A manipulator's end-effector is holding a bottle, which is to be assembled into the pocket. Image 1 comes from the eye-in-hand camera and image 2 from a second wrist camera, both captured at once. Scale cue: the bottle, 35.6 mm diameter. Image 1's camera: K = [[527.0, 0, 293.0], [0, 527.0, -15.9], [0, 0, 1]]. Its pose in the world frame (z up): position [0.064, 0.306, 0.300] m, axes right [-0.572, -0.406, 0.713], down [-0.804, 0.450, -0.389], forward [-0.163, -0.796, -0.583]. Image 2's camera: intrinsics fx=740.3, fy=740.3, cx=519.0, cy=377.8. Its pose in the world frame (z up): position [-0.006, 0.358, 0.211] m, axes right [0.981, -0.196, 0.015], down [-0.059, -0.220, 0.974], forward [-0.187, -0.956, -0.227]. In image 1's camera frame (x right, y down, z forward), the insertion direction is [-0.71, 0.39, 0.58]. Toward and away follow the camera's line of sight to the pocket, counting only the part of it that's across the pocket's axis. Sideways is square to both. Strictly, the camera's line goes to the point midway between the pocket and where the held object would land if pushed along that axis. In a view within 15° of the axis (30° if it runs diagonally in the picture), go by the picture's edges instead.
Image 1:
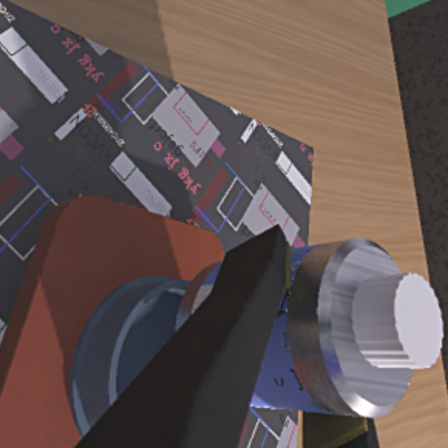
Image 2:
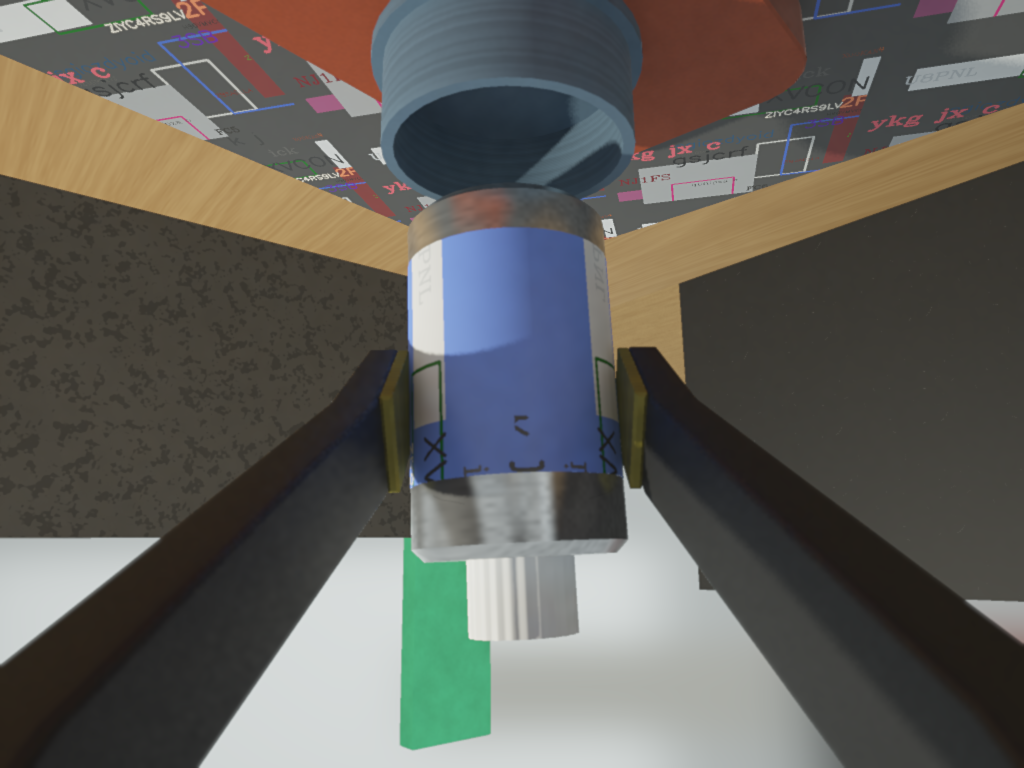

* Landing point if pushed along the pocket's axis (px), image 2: (504, 194)
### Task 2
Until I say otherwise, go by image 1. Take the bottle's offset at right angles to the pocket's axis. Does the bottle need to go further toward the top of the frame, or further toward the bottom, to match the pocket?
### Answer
Further toward the bottom
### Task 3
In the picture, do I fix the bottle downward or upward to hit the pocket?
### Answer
Fix it downward in the picture.
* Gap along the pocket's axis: 6.3 mm
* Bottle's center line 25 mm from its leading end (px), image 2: (511, 356)
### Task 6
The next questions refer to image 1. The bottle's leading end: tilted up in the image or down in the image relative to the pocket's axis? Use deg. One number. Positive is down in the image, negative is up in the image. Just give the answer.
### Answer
1
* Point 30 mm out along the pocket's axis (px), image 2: (510, 326)
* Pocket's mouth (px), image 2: (508, 155)
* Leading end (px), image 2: (505, 225)
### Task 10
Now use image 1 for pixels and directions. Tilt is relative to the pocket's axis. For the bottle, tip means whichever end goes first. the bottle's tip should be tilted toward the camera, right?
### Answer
yes
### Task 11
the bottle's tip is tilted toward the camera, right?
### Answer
no
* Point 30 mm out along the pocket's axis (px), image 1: (246, 367)
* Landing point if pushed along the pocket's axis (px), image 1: (209, 327)
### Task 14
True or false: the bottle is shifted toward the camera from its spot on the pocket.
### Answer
False
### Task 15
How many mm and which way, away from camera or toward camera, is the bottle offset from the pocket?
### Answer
10.4 mm away from the camera.
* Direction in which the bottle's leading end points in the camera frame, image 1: [-0.69, 0.41, 0.60]
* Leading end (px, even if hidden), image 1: (222, 327)
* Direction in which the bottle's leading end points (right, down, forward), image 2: [-0.05, -0.97, 0.24]
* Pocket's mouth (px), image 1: (177, 363)
